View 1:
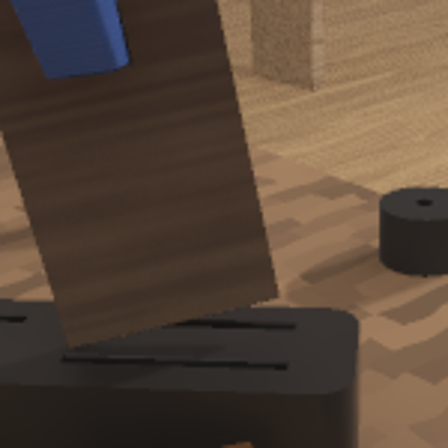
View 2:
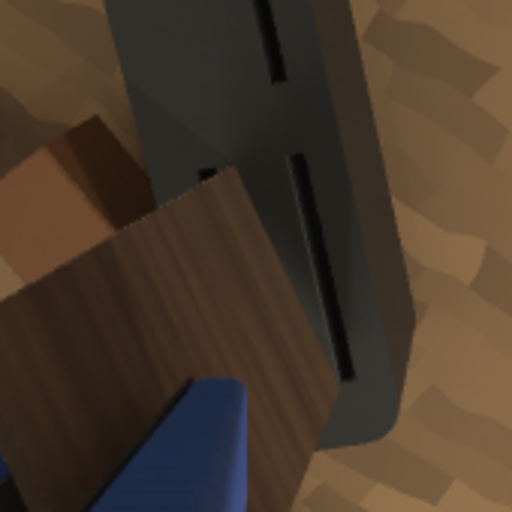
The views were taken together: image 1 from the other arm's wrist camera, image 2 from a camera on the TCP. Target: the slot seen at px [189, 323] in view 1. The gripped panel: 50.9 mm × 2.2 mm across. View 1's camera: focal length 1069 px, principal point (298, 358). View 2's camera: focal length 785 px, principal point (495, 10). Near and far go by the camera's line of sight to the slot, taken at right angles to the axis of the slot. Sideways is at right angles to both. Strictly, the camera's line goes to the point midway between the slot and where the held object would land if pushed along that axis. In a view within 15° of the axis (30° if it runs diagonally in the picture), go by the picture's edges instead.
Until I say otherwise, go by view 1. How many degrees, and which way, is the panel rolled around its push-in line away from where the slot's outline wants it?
16° counterclockwise.

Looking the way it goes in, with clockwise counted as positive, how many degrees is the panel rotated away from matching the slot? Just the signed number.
-16

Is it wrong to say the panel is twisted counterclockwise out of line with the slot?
No

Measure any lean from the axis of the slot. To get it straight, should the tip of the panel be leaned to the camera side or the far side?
Lean it 4° to the far side.

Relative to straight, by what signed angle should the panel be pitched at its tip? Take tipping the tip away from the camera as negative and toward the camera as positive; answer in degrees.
-4°

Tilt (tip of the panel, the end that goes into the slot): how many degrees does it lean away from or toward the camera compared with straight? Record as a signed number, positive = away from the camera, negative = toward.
-4°

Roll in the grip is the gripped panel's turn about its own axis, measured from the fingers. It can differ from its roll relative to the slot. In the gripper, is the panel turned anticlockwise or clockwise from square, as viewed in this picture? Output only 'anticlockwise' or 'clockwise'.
anticlockwise

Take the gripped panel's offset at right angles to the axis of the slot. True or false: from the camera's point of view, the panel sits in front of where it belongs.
True

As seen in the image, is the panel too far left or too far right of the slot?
Too far left

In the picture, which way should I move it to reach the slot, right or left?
right

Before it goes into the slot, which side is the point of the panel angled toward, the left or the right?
It's angled toward the right.

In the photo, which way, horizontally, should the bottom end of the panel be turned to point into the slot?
Left

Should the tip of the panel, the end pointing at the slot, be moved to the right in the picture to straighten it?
No
